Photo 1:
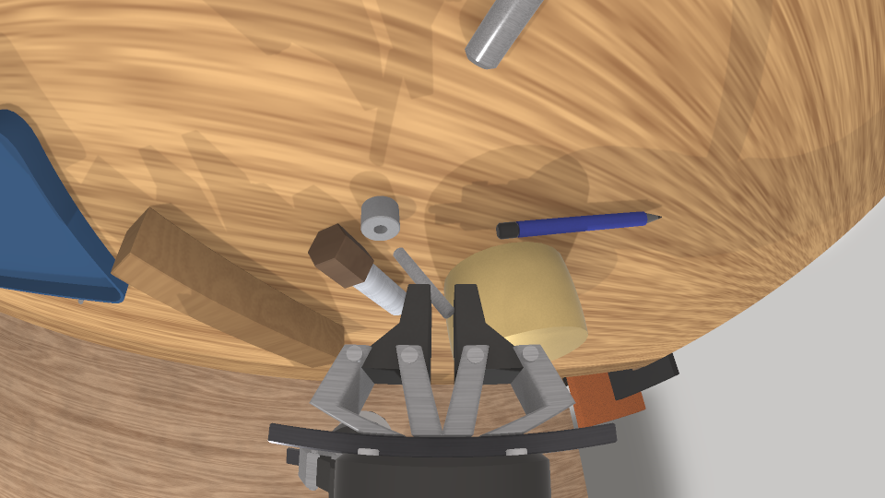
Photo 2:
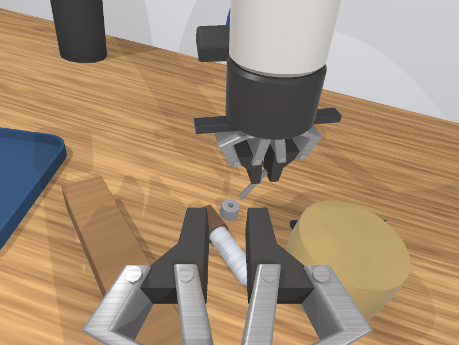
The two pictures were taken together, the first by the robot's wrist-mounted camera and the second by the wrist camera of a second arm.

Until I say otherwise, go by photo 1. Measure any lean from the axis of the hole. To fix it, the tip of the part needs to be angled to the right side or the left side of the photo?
It needs to be angled to the right side.
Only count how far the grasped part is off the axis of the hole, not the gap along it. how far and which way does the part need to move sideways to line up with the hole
6.1 mm left
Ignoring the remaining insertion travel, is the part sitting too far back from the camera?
Yes.
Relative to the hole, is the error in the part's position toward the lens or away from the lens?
Away from the lens
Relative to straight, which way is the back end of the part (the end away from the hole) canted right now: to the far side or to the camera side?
Camera side
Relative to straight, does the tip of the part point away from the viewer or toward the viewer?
away
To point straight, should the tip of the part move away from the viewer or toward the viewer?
toward
